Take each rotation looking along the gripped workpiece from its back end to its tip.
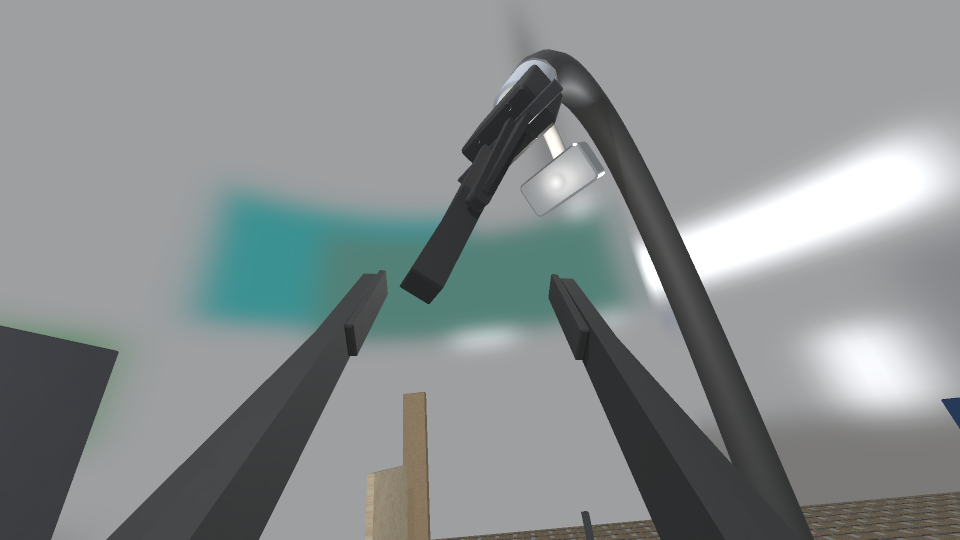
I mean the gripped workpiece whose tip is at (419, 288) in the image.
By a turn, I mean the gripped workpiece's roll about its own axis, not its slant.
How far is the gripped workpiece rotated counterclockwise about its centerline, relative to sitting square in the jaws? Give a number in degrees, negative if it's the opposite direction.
-10

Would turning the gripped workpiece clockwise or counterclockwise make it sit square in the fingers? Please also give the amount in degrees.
counterclockwise, 10°
